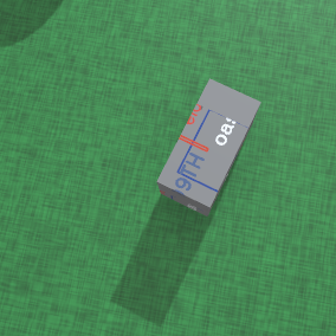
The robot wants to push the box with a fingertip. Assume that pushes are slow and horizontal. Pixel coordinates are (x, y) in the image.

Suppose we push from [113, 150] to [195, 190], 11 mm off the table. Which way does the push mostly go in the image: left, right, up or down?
right

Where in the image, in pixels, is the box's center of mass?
[208, 150]

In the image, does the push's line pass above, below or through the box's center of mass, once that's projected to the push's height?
Below it

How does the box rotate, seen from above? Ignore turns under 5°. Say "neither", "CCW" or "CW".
CCW
